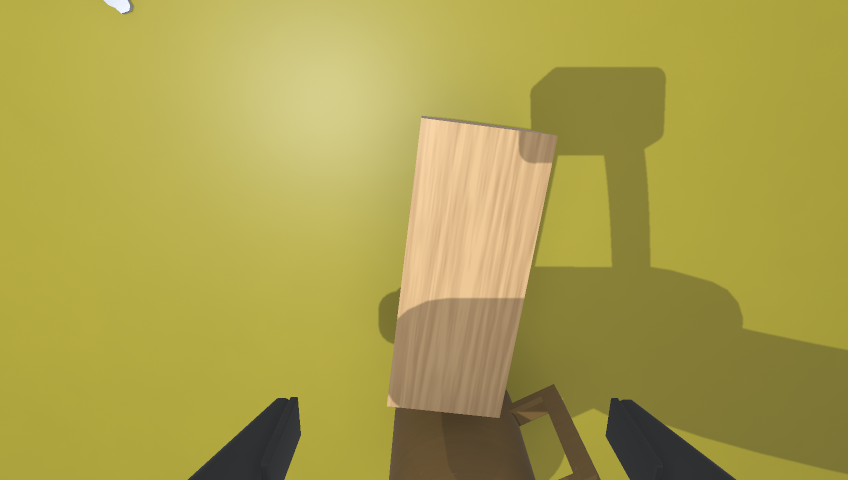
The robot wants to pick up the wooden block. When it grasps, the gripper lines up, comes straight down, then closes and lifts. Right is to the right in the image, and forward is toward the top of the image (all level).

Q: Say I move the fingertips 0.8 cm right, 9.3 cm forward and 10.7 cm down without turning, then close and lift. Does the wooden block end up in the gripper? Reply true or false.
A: false

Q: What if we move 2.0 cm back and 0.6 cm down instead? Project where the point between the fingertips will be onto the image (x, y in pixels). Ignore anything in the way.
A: (451, 456)

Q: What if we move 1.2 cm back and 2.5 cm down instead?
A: (448, 398)

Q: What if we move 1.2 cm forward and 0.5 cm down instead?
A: (453, 370)
